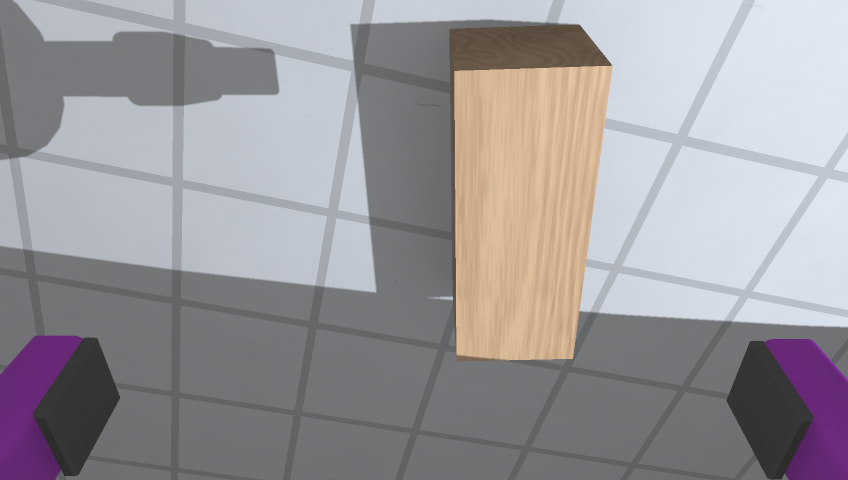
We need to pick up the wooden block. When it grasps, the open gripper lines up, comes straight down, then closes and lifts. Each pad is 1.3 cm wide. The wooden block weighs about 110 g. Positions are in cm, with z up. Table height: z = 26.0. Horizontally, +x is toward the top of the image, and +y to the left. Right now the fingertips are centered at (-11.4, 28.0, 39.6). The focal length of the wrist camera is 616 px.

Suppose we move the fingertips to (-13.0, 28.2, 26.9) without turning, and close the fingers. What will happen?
A finger hits the wooden block on the way in.

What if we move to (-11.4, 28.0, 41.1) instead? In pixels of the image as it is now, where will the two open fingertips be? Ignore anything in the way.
(63, 447) and (782, 450)

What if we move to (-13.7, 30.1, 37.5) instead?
(82, 374) and (555, 376)
